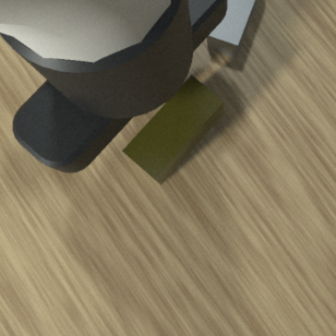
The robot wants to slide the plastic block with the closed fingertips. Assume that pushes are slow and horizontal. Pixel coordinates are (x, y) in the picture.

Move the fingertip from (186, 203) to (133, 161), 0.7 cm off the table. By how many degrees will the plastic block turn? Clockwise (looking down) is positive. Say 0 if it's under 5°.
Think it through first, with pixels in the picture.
In the picture, it goes mostly left.
The center of mass is at (175, 131).
The push's line passes below the center of mass.
Pushing left, below the center of mass, turns it clockwise.
Answer: 46
